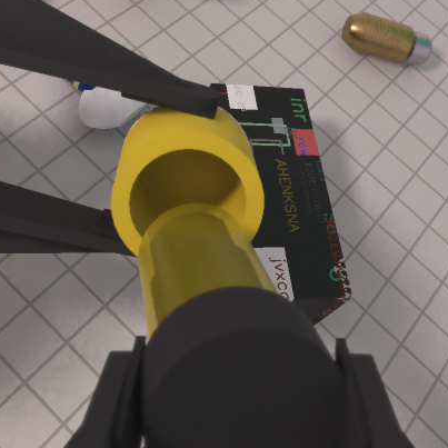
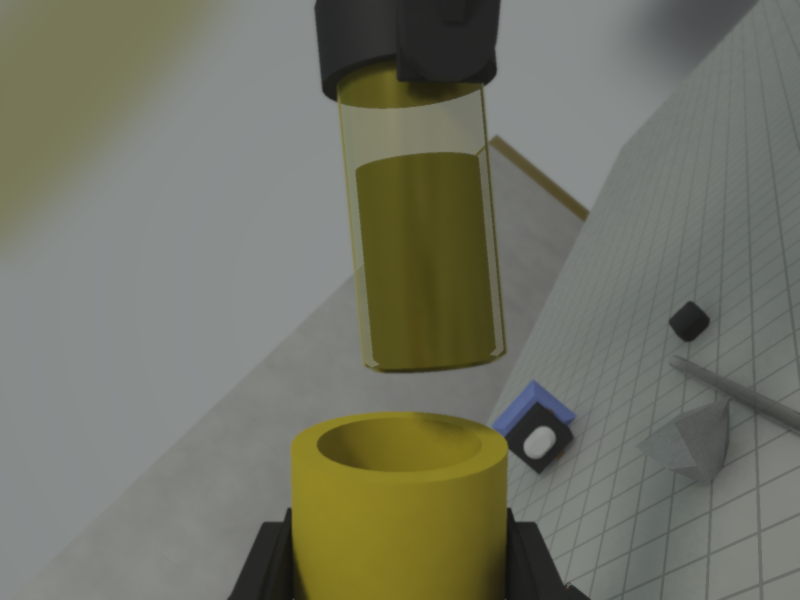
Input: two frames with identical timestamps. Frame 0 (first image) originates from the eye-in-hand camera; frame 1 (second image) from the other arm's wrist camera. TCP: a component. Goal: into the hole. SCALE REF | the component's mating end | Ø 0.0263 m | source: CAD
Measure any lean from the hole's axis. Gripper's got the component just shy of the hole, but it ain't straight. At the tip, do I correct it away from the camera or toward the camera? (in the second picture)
Away
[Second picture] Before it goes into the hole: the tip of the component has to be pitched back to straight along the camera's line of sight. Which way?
Away from the lens
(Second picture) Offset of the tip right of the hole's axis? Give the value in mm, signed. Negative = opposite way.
6.4
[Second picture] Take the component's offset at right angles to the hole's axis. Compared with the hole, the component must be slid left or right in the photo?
Left
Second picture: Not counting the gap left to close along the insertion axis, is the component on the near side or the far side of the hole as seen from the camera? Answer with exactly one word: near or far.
far
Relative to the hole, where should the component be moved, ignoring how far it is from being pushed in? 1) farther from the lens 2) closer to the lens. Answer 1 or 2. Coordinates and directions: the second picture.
2
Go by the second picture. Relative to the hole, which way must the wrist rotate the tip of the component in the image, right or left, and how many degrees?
Left, 5.5 degrees
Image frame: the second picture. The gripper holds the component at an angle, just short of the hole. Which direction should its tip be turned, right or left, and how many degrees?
Left, 5.5 degrees
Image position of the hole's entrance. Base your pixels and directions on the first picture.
[188, 204]
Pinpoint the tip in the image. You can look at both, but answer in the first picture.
[193, 254]
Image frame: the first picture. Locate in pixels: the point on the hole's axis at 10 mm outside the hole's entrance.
[188, 221]
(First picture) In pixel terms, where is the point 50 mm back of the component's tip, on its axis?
[231, 370]
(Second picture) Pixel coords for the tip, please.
[435, 363]
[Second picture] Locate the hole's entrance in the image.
[399, 441]
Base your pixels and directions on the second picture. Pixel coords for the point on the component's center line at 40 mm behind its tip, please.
[414, 142]
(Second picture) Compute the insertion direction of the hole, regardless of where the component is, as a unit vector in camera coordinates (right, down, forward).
[0.00, 0.99, 0.11]
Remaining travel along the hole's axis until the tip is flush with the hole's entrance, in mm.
13.8 mm
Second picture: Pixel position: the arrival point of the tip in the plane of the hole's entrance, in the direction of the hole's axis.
[434, 436]
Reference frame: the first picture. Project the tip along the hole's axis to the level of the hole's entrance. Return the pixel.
[192, 229]
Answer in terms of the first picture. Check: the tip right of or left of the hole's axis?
Right
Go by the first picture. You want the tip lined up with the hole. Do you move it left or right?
Left
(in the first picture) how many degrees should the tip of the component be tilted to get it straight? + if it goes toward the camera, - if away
+3.8°
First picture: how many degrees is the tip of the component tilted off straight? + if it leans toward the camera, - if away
-3.8°
